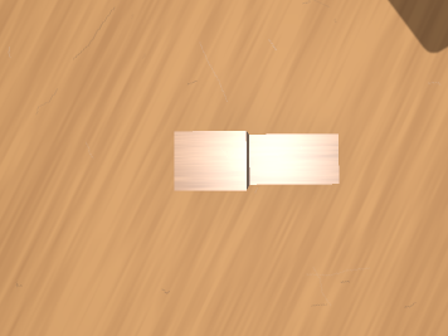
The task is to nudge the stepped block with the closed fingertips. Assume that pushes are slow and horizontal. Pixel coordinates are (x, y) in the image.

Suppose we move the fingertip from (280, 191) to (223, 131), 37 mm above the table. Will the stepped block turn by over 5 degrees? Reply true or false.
true
